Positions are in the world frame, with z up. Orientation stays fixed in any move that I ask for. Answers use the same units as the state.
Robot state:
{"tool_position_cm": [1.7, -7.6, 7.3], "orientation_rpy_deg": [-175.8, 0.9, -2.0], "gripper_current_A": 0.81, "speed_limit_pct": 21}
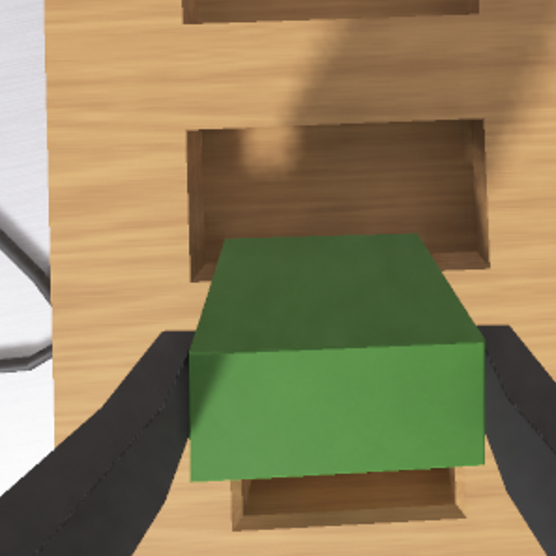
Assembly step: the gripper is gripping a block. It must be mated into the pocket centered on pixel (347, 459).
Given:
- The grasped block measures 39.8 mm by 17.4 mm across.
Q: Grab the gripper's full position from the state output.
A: [1.7, -7.6, 7.3]
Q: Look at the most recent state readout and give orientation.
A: [-175.8, 0.9, -2.0]
